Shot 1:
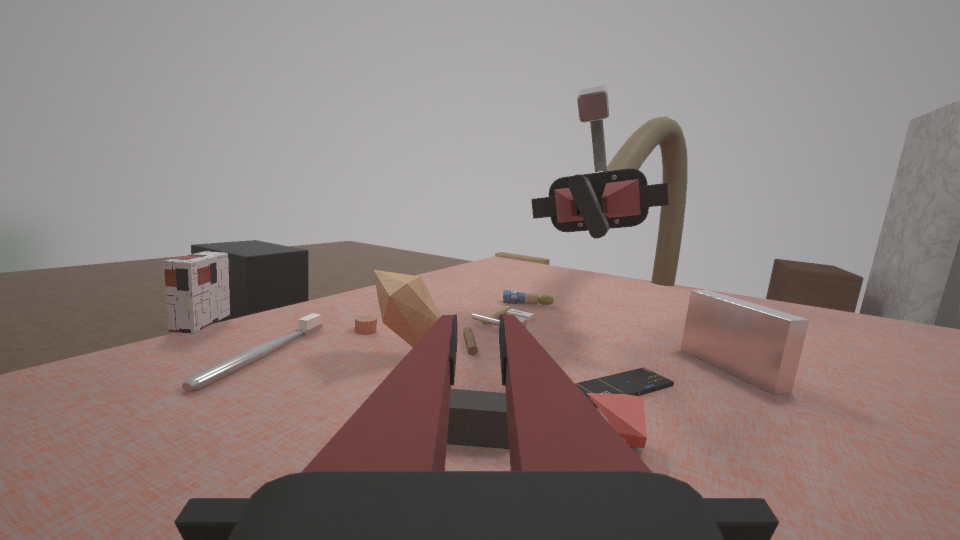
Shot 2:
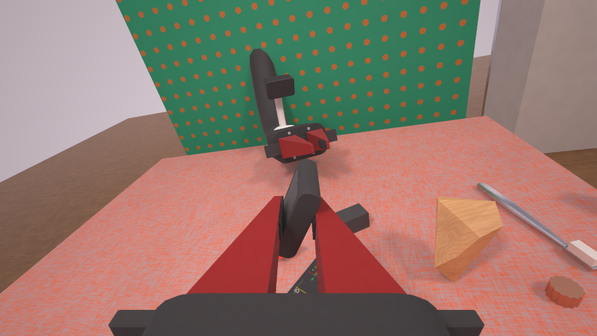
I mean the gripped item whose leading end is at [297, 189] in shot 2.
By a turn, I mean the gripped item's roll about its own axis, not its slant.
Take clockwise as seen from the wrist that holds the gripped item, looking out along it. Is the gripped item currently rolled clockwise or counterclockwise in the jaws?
clockwise
